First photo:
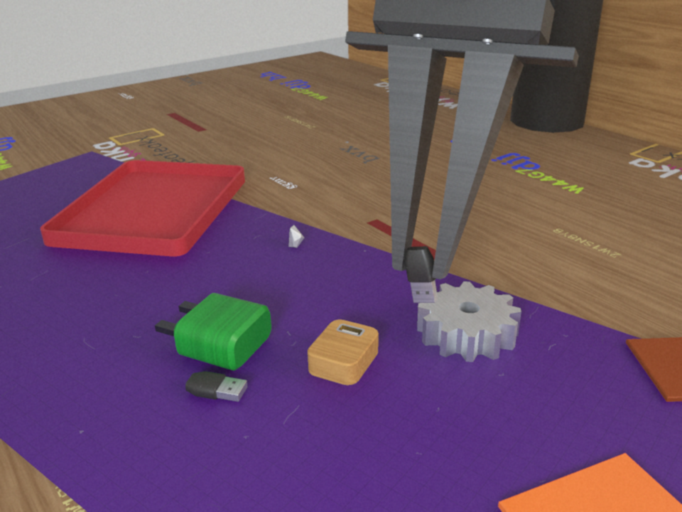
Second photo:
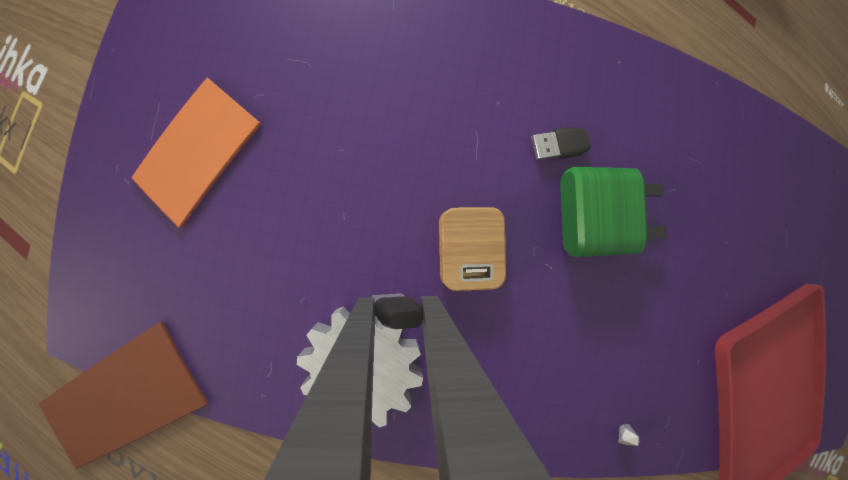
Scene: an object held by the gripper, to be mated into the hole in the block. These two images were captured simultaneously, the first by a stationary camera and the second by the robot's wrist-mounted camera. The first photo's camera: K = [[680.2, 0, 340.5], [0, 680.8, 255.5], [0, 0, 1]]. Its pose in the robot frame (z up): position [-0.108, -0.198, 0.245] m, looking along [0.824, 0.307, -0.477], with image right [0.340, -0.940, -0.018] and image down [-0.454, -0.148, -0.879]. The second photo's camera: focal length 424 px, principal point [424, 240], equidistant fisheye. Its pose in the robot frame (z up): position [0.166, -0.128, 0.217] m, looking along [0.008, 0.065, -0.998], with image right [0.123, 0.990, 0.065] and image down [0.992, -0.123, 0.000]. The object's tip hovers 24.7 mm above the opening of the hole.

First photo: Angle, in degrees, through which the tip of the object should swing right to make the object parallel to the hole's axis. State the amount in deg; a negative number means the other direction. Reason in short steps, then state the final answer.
Tip at [425, 301]
20 mm back along its center line: [420, 265]
If it were straight, that would be at [427, 267]
The difference has a component of 7.0 px left
At about 1.97 px/mm, that's 7.0 / 1.97 = 3.6 mm
Its tail end leans asin(3.6 / 20) = 10° that way, so its tip points right
Final answer: -10

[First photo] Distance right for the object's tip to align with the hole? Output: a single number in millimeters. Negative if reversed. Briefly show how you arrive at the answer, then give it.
Tip at [425, 301], hole at [350, 329]
Gap along the axis ≈ 24.7 mm
Pushed straight in, it lands at [423, 340]
Its miss has a component of 73.3 px right
Scale that way ≈ 1.84 px/mm
Offset = 73.3 / 1.84 = 39.8 mm
Final answer: -39.8

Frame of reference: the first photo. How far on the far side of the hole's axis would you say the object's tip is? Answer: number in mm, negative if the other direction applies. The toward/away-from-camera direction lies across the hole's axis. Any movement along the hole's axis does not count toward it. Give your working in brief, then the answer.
Tip at [425, 301], hole at [350, 329]
Gap along the axis ≈ 24.7 mm
Pushed straight in, it lands at [423, 340]
Its miss has a component of 8.3 px closer to the camera
Scale that way ≈ 1.06 px/mm
Offset = 8.3 / 1.06 = 7.8 mm
Final answer: -7.8

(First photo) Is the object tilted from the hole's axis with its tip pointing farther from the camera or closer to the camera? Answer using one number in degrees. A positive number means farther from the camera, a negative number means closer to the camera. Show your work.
Tip at [425, 301]
20 mm back along its center line: [420, 265]
If it were straight, that would be at [427, 267]
The difference has a component of 3.3 px farther from the camera
At about 0.97 px/mm, that's 3.3 / 0.97 = 3.4 mm
Its tail end leans asin(3.4 / 20) = 10° that way, so its tip points closer to the camera
Final answer: -10
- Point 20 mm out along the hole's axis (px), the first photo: [350, 299]
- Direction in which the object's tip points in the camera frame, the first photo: [0.18, 0.94, 0.30]
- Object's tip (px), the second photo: [387, 299]
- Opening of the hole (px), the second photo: [476, 272]
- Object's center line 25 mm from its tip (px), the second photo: [402, 316]
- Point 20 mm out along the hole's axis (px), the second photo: [486, 276]
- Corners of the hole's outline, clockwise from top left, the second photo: [462, 267], [490, 266], [490, 277], [463, 278]
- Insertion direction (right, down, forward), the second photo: [-0.07, 0.00, 1.00]
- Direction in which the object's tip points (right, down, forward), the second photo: [-0.29, -0.09, 0.95]
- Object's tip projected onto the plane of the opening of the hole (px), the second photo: [388, 292]

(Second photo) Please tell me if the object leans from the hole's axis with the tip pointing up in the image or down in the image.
Up

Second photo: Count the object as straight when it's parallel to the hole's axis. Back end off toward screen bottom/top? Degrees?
Toward screen bottom, 5°
